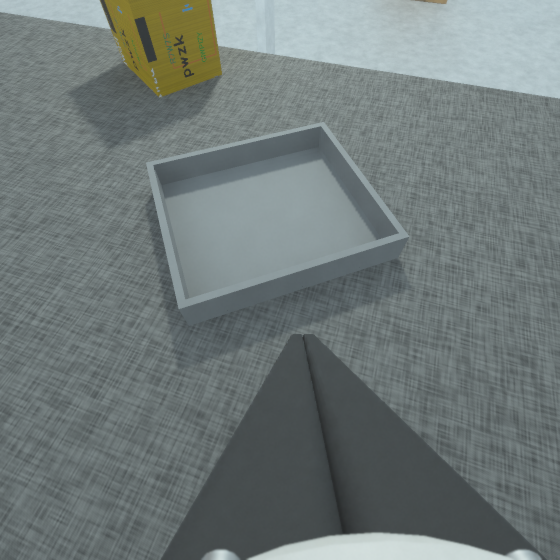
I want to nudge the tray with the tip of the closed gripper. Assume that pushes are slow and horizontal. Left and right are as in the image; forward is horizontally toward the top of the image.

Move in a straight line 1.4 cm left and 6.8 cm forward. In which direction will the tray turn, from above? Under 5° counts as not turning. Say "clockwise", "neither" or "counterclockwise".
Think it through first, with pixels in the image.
The push goes from (302, 338) to (274, 230).
In the image, it goes mostly up.
The center of mass is at (267, 212). Projected to the push's height, it's at (266, 208).
The push's line passes through the center of mass.
Pushing up, through the center of mass, slides it with almost no turn.
Answer: neither
